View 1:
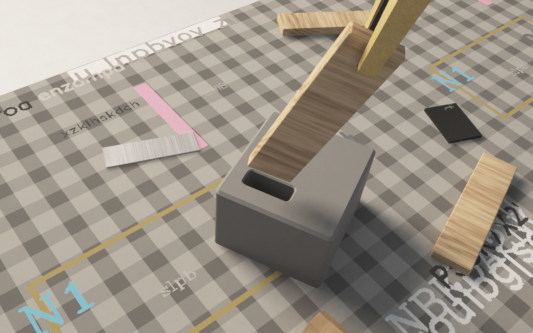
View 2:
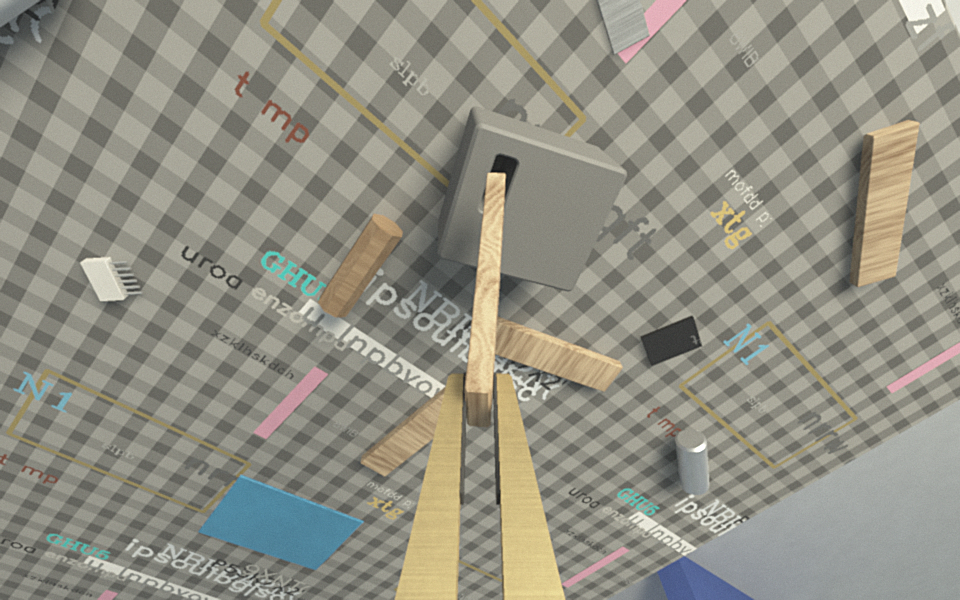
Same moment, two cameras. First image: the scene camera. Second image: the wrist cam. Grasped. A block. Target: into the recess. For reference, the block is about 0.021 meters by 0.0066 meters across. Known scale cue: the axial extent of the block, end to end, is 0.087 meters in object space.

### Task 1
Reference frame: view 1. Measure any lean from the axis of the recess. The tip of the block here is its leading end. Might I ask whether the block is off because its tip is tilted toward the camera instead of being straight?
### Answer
No

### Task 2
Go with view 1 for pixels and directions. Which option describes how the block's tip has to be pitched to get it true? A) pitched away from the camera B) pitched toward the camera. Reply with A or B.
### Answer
B

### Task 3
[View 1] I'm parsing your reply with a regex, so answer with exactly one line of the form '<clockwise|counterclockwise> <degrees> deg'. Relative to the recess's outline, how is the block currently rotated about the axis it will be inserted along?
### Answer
counterclockwise 18 deg

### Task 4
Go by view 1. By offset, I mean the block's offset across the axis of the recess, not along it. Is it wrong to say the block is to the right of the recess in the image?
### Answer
Yes

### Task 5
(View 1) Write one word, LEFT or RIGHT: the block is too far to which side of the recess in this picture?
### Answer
LEFT

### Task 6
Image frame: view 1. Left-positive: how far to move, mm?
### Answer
-1 mm

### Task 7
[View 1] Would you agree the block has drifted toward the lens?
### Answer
Yes

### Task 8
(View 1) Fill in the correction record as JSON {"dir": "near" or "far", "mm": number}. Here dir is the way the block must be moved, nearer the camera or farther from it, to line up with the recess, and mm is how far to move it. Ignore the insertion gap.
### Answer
{"dir": "far", "mm": 2}

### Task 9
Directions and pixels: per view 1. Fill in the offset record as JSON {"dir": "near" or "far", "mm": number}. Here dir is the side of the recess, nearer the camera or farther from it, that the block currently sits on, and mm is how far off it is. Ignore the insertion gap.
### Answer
{"dir": "near", "mm": 2}

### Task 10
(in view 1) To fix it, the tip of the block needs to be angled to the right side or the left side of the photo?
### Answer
It needs to be angled to the right side.
